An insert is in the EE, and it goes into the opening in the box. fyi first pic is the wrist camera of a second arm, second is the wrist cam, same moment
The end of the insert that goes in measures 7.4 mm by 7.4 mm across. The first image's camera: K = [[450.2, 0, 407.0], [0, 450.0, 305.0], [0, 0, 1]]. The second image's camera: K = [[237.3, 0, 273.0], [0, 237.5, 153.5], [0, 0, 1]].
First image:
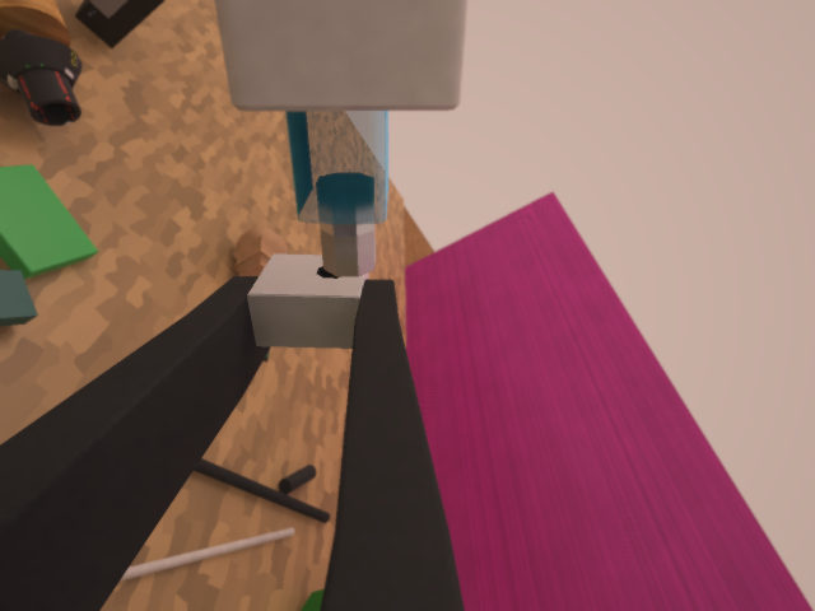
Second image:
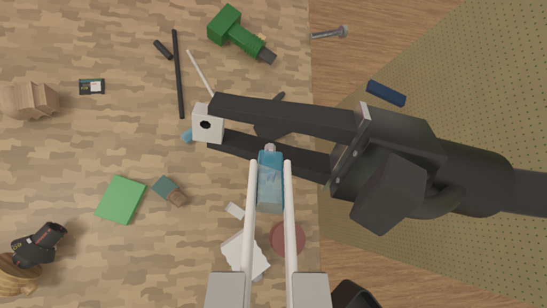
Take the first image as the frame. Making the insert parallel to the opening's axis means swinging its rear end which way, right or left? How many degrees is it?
0 deg
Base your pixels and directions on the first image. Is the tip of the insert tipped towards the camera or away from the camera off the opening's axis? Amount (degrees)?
0 deg
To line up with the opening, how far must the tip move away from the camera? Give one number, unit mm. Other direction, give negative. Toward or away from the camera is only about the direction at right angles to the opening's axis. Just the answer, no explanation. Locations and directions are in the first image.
51.3
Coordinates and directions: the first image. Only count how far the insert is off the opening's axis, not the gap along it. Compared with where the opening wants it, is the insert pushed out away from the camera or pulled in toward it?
Pulled in
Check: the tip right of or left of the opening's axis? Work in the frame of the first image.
Right
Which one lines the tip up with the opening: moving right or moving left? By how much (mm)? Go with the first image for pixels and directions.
3.3 mm left
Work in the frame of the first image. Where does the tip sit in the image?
(350, 265)
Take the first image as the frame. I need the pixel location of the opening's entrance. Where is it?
(332, 271)
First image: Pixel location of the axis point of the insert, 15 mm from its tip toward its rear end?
(344, 161)
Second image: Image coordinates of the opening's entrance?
(205, 124)
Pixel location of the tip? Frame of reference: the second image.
(270, 146)
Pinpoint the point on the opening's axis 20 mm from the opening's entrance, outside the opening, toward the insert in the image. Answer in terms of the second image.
(200, 141)
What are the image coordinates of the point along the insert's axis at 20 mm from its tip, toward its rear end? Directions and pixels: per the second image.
(270, 168)
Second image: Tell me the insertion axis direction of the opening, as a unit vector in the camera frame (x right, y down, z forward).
[0.00, -0.71, 0.70]
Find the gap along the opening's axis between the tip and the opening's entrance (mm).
26.7
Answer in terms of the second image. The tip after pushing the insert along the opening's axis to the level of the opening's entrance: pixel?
(270, 123)
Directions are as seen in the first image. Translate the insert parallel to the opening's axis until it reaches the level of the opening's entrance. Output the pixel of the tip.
(357, 400)
